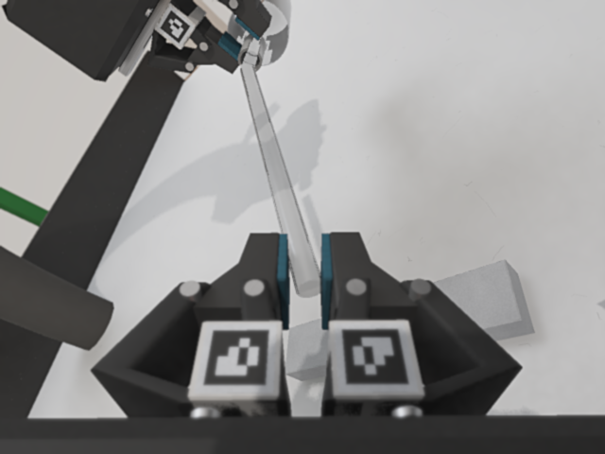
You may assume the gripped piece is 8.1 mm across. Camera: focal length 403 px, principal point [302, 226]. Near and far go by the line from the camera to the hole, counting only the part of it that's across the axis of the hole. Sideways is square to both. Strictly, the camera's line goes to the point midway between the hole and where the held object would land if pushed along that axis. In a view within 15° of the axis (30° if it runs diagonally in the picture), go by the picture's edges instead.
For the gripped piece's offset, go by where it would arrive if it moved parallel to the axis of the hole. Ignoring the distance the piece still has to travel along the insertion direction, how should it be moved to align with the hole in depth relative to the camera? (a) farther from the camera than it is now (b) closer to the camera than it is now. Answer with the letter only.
b
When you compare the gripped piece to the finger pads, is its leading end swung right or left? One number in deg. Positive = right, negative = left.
-12.2
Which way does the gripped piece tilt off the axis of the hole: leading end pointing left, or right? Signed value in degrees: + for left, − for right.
13.1
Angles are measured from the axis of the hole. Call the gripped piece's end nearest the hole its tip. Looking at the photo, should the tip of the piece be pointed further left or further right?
It should be pointed further right.
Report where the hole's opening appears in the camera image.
[250, 60]
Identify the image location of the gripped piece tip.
[247, 70]
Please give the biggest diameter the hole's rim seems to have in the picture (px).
21
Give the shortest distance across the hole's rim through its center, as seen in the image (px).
19
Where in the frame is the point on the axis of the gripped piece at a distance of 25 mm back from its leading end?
[253, 91]
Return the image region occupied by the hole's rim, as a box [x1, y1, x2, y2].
[240, 50, 259, 70]
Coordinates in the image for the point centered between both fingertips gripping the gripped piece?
[304, 260]
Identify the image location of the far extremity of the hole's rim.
[247, 69]
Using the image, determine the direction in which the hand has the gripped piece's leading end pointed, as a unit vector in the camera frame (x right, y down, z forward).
[-0.21, -0.68, 0.70]
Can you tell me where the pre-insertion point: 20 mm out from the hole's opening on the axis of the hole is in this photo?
[246, 73]
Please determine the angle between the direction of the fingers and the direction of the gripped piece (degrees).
12.2
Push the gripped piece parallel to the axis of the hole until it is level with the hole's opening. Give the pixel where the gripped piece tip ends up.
[250, 62]
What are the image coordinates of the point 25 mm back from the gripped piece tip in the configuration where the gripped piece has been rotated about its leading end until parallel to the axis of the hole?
[242, 88]
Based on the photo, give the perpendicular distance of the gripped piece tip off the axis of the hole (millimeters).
1
